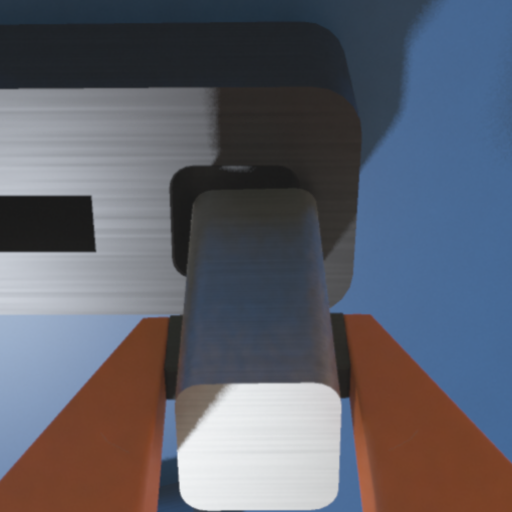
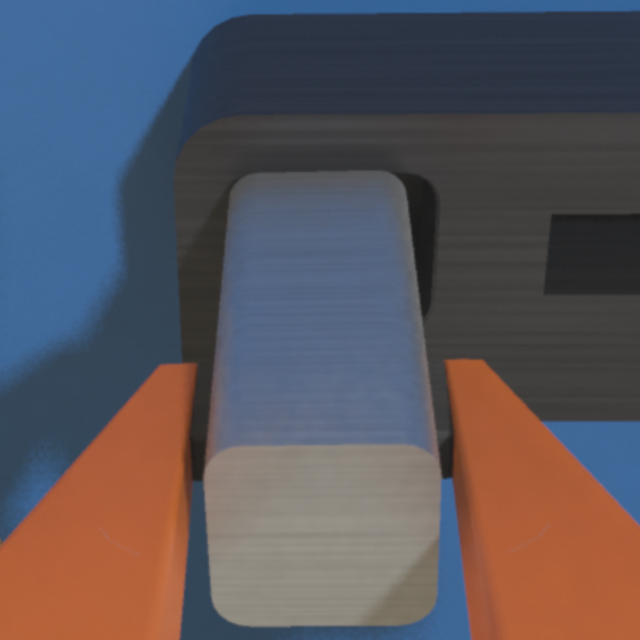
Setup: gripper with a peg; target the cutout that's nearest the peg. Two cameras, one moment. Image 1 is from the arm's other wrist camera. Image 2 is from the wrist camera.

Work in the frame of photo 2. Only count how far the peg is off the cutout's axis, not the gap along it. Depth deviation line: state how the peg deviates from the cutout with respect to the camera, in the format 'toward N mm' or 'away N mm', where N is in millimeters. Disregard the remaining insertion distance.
toward 2.5 mm
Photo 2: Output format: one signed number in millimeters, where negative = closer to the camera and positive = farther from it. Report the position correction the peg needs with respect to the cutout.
2.5
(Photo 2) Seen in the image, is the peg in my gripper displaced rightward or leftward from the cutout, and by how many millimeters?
Leftward, 3.5 mm
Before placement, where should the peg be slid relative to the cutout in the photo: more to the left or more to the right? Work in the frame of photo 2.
It should be slid more to the right.
